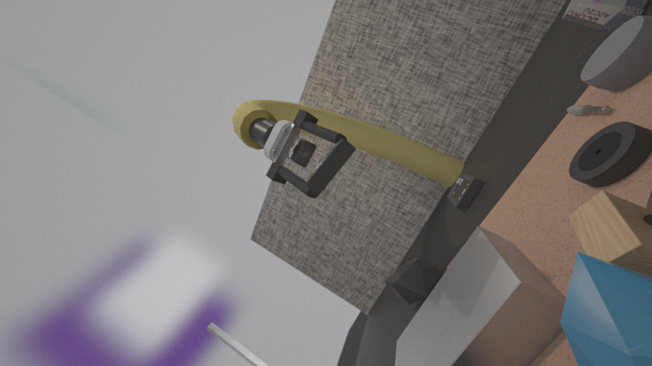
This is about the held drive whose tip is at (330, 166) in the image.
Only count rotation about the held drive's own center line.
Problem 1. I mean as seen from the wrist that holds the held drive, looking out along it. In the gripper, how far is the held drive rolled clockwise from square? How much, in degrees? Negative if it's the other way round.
-11.2
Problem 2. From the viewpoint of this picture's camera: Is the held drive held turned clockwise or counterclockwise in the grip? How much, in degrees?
11.2 degrees clockwise
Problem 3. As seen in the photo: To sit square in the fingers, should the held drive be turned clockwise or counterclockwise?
counterclockwise
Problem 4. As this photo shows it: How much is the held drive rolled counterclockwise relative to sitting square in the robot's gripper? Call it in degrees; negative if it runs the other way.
-11.2
